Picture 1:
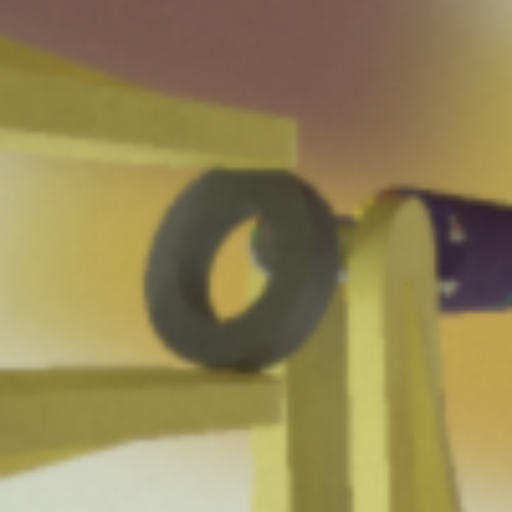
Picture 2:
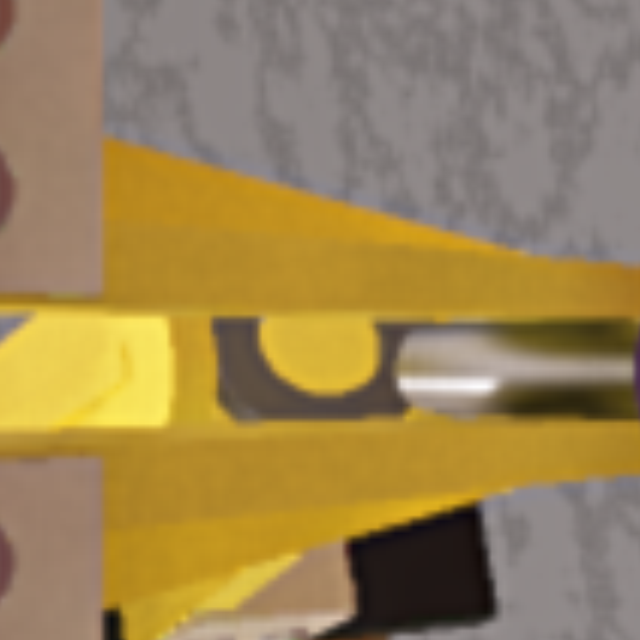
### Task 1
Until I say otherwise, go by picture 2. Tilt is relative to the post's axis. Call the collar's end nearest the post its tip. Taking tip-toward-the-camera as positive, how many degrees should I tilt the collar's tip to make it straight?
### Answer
-15 degrees
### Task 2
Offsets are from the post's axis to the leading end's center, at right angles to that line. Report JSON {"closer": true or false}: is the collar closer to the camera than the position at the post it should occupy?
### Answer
{"closer": true}
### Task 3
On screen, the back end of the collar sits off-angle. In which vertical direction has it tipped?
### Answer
Down
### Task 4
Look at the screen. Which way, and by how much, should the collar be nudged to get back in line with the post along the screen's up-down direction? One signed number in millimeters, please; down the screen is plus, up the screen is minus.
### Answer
+2.8 mm
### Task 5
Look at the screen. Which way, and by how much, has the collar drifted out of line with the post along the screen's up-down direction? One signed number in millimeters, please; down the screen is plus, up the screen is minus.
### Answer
-2.8 mm
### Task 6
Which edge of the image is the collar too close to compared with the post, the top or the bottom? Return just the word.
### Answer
top
